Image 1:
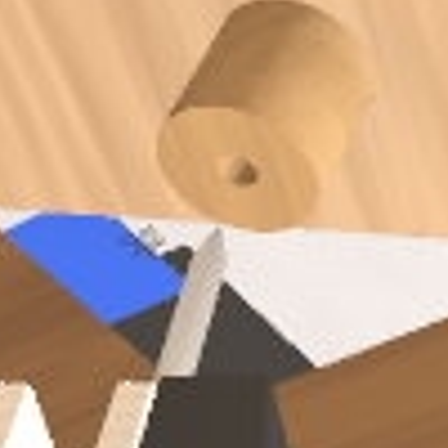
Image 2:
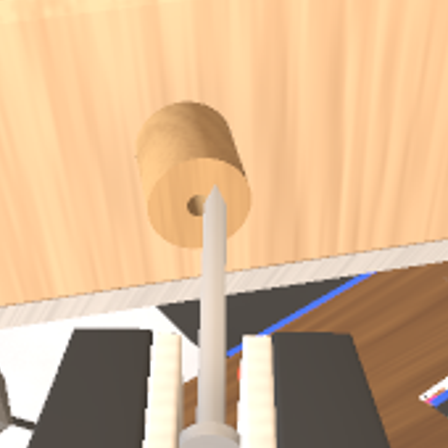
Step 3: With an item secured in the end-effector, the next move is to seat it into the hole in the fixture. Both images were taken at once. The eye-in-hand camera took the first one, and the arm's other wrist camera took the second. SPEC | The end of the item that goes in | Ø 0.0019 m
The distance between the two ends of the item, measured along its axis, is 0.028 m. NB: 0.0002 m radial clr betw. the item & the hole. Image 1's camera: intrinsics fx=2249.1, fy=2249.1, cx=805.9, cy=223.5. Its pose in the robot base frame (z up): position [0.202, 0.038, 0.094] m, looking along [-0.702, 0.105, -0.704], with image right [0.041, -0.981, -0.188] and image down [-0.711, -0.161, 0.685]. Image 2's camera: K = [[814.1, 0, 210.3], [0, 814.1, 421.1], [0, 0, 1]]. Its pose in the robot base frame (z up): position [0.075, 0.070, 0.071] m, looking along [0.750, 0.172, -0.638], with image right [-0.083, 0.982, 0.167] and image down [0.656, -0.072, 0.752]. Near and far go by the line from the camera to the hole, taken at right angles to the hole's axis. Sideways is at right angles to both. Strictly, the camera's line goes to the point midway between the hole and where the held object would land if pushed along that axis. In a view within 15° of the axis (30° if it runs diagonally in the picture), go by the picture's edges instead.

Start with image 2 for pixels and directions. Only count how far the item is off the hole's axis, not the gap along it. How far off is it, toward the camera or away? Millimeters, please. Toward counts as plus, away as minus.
+3 mm
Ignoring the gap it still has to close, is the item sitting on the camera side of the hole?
Yes
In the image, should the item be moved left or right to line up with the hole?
Left
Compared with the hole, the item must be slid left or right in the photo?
Left
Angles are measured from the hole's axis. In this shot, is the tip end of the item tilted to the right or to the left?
It's tilted to the right.
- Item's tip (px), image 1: (219, 227)
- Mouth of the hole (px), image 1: (237, 170)
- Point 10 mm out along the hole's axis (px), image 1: (166, 300)
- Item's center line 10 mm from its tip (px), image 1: (180, 355)
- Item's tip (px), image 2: (215, 186)
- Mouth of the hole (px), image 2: (199, 205)
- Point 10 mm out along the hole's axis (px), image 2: (219, 278)
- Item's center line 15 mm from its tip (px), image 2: (212, 312)
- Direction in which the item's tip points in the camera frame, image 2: [0.02, -0.79, 0.62]
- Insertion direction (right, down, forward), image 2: [-0.17, -0.75, 0.64]
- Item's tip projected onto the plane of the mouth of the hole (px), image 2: (212, 175)
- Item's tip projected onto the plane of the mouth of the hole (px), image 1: (230, 207)
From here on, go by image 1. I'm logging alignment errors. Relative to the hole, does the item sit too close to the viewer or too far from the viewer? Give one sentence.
It sits too far from the viewer.
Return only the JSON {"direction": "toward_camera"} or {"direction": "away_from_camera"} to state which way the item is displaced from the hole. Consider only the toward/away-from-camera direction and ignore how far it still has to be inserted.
{"direction": "away_from_camera"}
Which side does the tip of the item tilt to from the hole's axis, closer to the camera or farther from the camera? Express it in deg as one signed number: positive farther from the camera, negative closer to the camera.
8
